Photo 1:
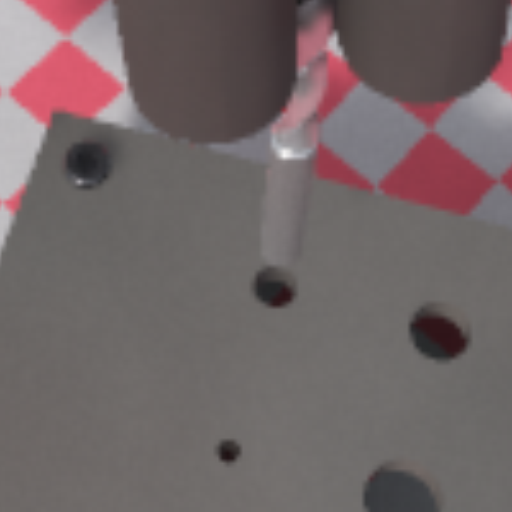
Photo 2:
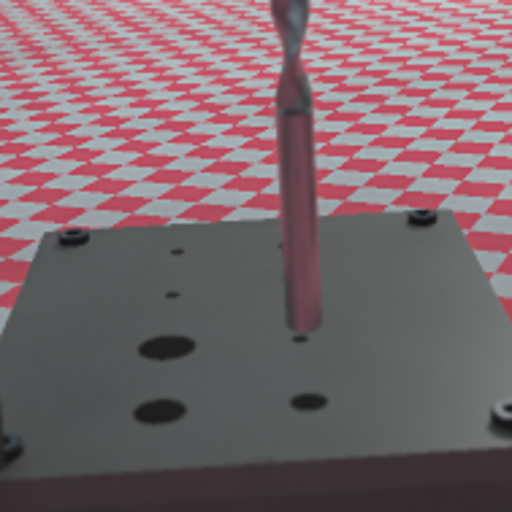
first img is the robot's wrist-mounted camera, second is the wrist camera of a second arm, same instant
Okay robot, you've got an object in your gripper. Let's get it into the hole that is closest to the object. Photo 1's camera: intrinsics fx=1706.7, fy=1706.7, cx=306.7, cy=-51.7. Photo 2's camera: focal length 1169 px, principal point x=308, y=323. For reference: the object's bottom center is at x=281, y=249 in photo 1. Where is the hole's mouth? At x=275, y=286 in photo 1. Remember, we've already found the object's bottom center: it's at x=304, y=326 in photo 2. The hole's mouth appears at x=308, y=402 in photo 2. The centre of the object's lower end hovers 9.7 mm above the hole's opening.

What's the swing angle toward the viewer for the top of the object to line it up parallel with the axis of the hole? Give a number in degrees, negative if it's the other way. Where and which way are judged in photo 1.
0
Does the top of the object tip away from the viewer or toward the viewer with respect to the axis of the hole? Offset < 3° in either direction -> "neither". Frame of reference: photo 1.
neither
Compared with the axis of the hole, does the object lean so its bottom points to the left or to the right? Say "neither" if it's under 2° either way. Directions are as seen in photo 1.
neither
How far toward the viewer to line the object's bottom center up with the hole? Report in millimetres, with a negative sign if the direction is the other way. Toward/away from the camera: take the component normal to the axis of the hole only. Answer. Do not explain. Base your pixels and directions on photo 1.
0.1
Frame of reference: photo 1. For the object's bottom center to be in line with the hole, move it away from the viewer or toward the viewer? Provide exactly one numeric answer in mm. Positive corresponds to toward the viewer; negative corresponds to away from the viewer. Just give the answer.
0.1
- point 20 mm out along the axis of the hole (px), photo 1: x=284, y=206
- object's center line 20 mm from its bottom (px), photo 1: x=292, y=161
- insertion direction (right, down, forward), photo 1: [-0.06, 0.53, 0.85]
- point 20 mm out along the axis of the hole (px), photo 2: x=301, y=240
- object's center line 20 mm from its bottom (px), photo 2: x=296, y=153
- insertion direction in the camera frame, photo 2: [0.04, 0.91, 0.42]
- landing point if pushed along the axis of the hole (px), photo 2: x=307, y=402
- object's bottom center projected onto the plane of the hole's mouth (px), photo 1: x=276, y=285
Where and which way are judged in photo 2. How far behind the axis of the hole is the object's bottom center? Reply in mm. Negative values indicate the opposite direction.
-0.1
